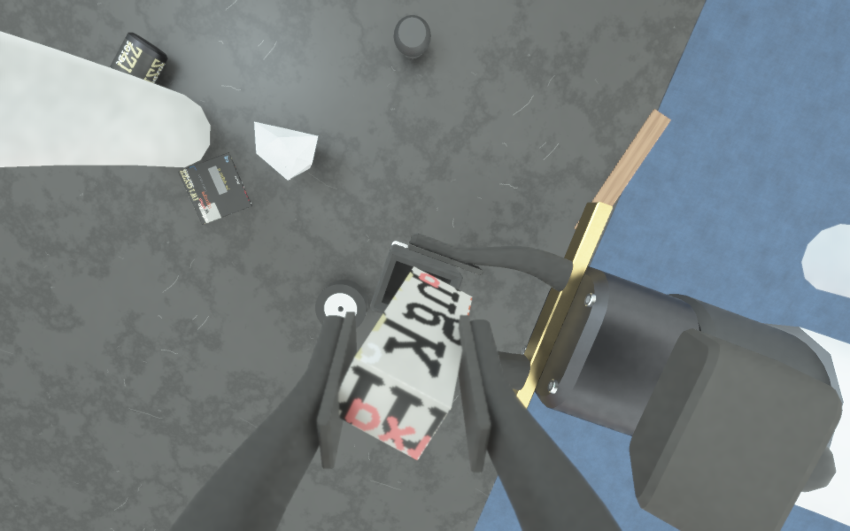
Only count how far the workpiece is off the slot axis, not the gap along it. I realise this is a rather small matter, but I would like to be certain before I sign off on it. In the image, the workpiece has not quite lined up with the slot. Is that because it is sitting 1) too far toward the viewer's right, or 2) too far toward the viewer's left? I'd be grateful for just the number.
1
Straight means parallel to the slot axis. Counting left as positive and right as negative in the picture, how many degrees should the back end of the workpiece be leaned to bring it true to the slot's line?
-13°
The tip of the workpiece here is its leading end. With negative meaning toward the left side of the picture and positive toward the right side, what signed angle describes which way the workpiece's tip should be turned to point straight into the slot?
-13°
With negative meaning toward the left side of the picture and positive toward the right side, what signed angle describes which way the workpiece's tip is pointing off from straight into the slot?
+13°
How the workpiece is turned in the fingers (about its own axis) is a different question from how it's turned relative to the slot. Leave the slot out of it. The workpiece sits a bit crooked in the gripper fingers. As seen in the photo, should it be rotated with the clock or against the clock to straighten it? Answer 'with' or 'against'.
against
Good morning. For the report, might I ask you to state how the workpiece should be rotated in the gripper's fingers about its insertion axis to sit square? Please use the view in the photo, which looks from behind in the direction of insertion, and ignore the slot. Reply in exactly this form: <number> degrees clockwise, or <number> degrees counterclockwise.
23 degrees counterclockwise
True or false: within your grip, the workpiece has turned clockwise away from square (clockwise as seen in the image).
True
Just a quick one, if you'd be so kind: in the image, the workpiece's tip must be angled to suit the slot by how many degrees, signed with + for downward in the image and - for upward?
+10°
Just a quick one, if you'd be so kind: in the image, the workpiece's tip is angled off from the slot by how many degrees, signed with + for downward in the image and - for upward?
-10°
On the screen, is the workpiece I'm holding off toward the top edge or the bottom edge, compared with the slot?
top
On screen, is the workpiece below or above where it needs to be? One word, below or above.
above
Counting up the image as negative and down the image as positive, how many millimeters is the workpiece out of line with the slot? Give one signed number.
-3 mm
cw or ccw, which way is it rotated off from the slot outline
cw
